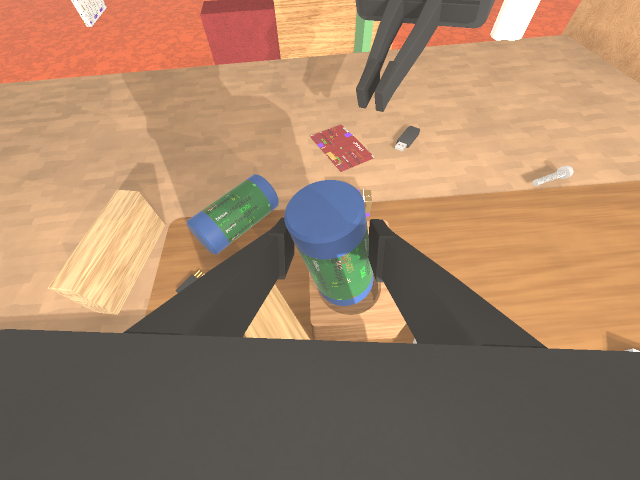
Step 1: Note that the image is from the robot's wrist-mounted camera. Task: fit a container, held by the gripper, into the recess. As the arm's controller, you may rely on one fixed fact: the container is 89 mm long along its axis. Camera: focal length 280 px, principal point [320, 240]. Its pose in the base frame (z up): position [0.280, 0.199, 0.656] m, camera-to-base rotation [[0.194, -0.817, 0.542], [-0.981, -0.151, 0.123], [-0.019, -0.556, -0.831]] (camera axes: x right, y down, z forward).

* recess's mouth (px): [349, 283]
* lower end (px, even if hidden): [345, 280]
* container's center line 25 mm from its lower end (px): [340, 264]
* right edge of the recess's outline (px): [378, 288]
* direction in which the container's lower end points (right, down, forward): [0.21, 0.55, 0.81]
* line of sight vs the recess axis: 25 deg
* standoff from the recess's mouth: 5 mm
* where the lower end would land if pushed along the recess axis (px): [344, 282]
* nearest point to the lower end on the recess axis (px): [349, 280]
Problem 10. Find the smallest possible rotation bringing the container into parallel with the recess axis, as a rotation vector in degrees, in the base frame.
[11, 1, 0]
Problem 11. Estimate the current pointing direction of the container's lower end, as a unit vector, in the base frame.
[0.03, -0.19, -0.98]
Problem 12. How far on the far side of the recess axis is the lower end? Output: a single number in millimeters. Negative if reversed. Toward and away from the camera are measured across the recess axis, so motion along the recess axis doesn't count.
0
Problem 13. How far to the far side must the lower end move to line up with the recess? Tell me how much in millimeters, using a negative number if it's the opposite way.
0
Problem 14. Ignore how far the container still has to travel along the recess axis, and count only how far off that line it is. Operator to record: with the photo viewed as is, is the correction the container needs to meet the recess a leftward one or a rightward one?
Rightward
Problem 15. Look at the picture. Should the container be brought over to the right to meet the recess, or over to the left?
right
